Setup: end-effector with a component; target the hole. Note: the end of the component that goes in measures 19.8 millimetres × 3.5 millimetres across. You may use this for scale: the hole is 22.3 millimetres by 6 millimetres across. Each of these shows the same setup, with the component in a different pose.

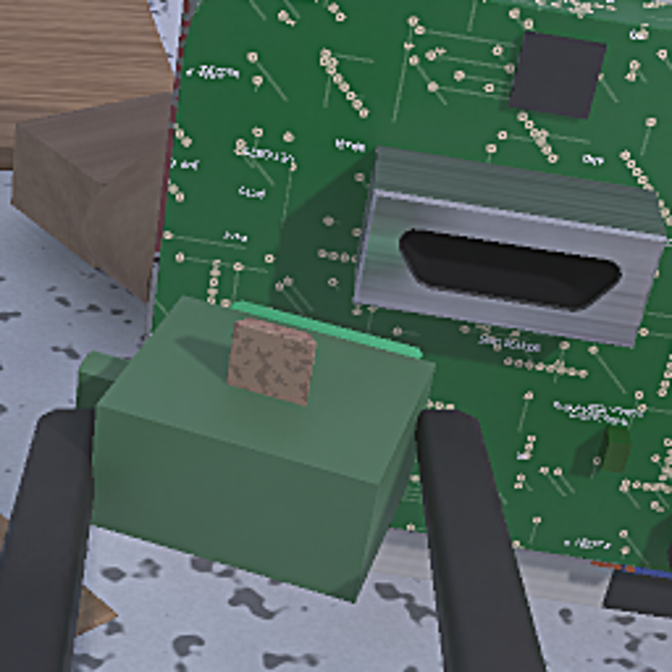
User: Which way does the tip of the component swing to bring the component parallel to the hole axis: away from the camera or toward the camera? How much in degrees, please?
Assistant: 2.8 degrees toward

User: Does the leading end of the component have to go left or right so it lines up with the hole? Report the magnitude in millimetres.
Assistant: 18.0 mm right

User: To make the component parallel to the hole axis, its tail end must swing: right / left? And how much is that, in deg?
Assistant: 12.9 degrees right

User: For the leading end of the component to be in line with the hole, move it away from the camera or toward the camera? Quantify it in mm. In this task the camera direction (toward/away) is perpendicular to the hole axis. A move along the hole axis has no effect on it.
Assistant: 3.6 mm toward

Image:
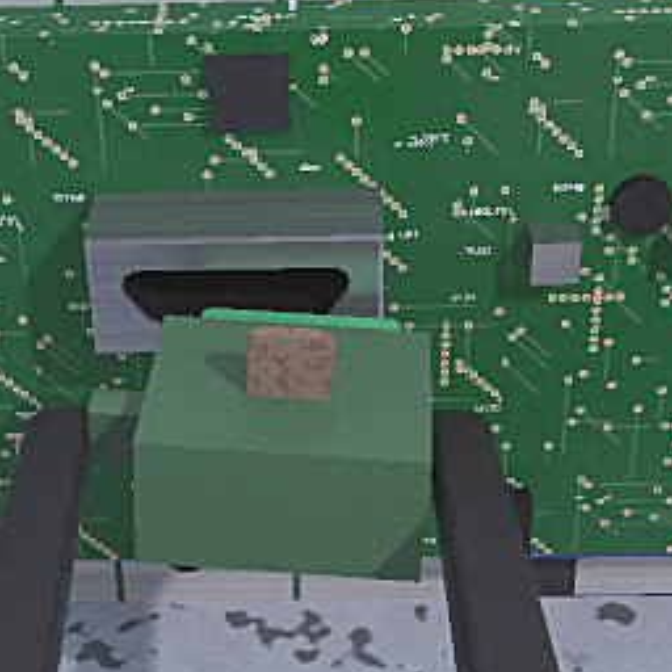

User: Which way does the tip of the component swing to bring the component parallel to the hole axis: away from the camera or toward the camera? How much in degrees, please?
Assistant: 0.4 degrees toward

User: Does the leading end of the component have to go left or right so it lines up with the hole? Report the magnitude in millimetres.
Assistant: 6.6 mm left

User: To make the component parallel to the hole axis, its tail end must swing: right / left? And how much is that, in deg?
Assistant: 3.2 degrees right

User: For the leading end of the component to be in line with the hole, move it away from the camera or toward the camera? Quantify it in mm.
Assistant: 2.0 mm toward

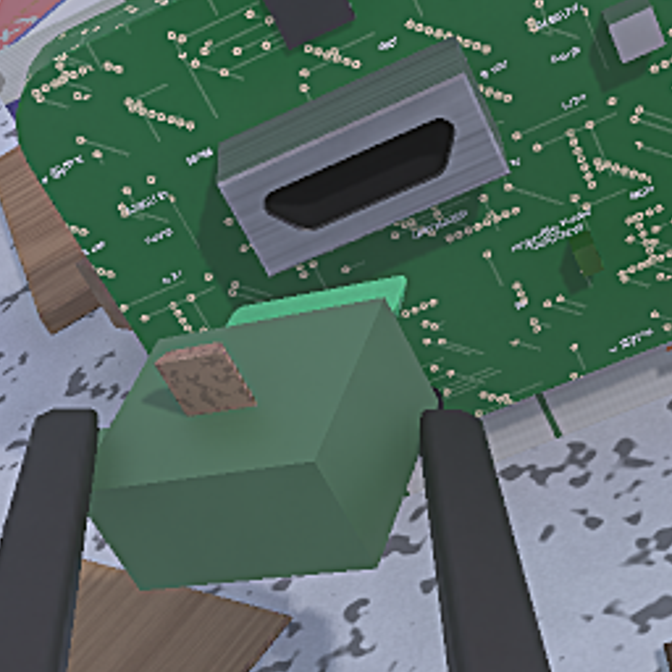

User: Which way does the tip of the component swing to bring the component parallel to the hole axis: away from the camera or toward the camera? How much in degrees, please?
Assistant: 8.6 degrees away

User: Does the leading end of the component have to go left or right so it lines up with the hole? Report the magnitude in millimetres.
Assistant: 4.9 mm right

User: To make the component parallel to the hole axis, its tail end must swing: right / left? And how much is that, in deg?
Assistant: 19.3 degrees right

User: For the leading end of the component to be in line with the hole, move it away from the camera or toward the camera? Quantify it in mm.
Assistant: 0.8 mm toward

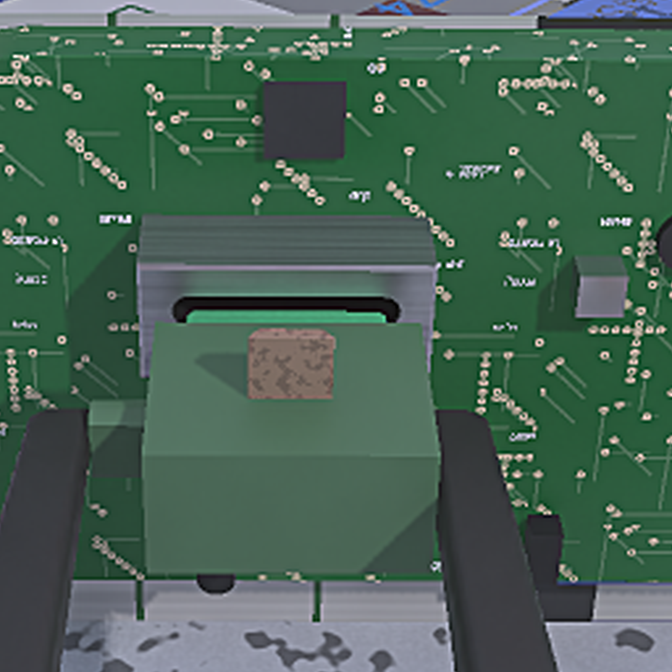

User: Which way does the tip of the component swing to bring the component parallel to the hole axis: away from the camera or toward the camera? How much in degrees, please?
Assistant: 0.0 degrees

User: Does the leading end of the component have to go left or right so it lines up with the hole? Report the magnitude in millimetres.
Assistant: 0.0 mm

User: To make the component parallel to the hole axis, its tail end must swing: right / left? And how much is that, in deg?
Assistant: 0.0 degrees

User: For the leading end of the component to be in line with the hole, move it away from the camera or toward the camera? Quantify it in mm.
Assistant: 0.0 mm

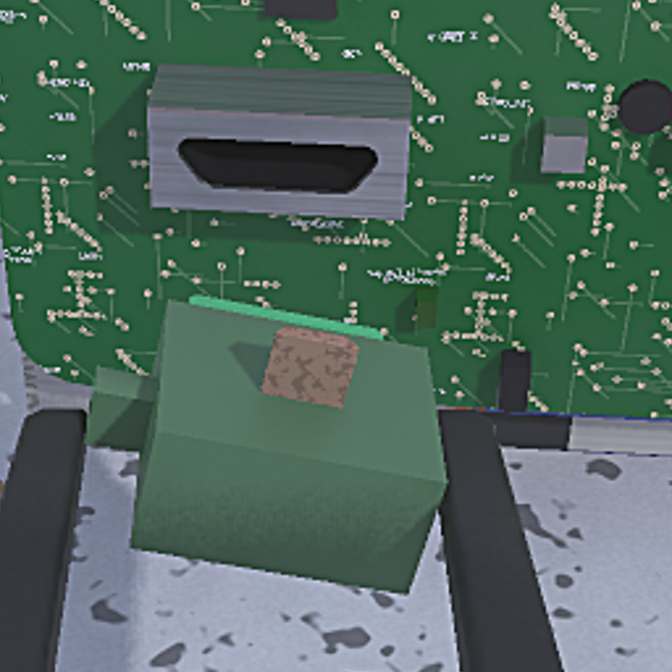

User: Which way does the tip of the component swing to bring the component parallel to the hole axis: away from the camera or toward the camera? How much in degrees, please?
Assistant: 5.8 degrees toward

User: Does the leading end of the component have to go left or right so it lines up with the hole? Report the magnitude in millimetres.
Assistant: 3.1 mm left

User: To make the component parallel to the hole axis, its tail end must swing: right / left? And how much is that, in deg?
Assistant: 4.5 degrees left

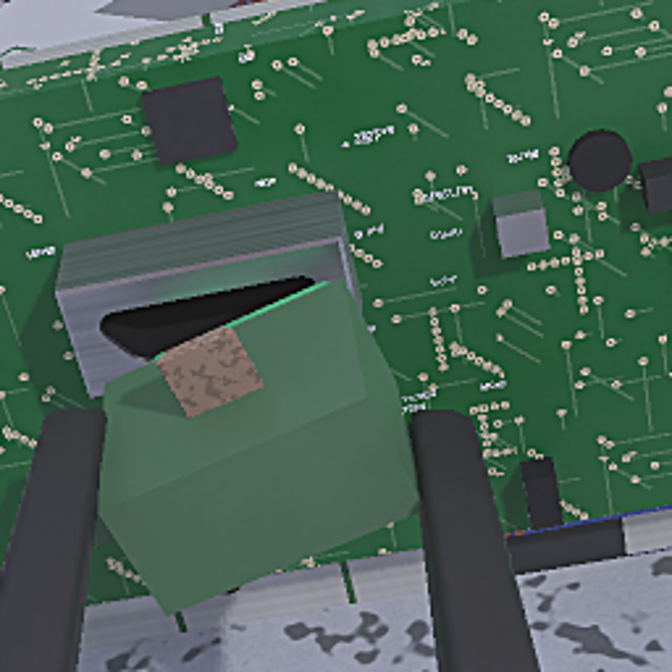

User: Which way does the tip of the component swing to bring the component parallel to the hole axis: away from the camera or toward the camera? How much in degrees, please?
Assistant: 1.8 degrees toward

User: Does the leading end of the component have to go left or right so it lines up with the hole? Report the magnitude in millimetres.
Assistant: 3.6 mm left

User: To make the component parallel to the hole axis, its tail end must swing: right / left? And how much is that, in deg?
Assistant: 3.1 degrees left

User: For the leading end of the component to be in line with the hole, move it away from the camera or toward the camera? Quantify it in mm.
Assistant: 1.0 mm away

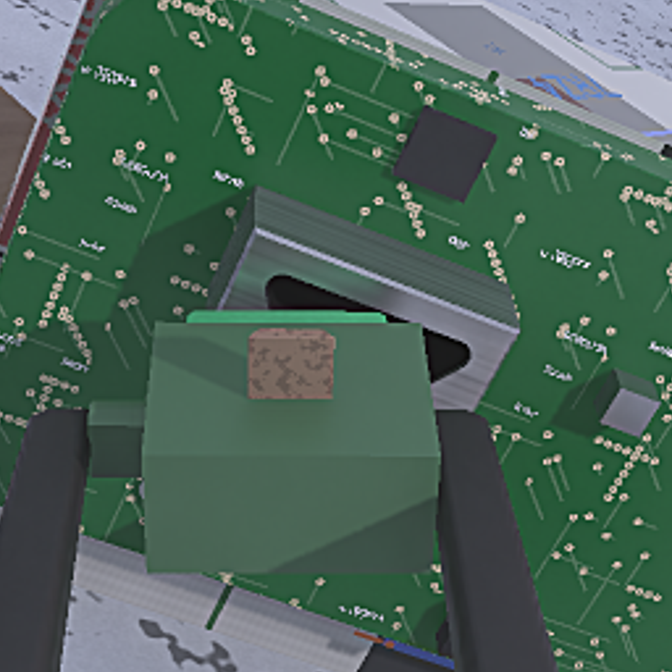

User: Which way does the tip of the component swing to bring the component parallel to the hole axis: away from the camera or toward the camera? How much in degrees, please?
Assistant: 3.0 degrees away

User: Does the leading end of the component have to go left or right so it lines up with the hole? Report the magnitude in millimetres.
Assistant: 7.7 mm right

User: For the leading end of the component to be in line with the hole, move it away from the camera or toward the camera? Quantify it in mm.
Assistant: 3.0 mm away
